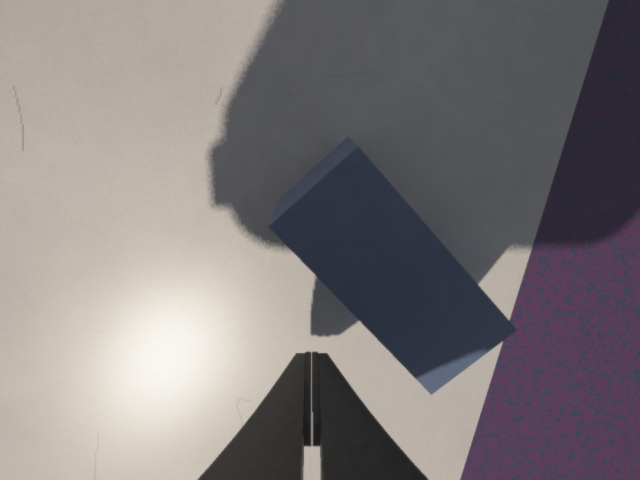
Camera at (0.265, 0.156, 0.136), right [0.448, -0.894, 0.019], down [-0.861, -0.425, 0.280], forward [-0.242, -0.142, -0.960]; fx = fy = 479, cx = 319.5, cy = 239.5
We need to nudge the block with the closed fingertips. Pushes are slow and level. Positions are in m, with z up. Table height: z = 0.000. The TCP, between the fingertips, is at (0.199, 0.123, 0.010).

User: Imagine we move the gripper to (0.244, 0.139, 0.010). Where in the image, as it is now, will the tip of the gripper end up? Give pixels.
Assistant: (333, 203)

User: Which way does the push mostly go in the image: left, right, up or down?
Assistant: up

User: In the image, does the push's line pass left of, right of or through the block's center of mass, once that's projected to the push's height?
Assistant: Left of it

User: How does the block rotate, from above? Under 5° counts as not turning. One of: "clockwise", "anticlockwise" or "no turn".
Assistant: clockwise
